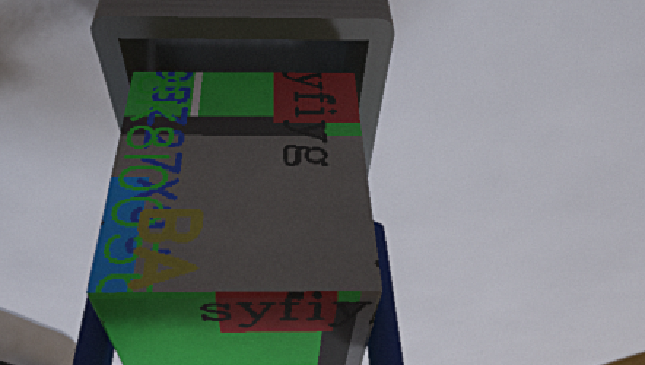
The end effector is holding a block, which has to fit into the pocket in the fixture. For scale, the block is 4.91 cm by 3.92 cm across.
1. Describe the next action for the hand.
It's lined up and straight, so guide it straight in.
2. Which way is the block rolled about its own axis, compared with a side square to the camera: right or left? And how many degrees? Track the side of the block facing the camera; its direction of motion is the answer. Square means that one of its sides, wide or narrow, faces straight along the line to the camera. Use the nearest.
left, 4°
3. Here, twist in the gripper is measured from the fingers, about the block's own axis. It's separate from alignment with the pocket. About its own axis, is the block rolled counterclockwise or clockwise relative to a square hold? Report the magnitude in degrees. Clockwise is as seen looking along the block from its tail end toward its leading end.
0°
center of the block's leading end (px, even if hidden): (247,134)
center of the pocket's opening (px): (248,118)
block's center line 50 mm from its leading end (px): (242,308)
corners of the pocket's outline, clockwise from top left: (117,38), (369,40), (348,179), (153,179)
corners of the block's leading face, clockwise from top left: (138,72), (349,73), (336,184), (164,184)
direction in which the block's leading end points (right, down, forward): [-0.03, -0.81, 0.59]
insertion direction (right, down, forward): [-0.03, -0.81, 0.59]
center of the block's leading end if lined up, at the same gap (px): (247,134)
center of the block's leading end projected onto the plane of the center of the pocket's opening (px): (248,118)
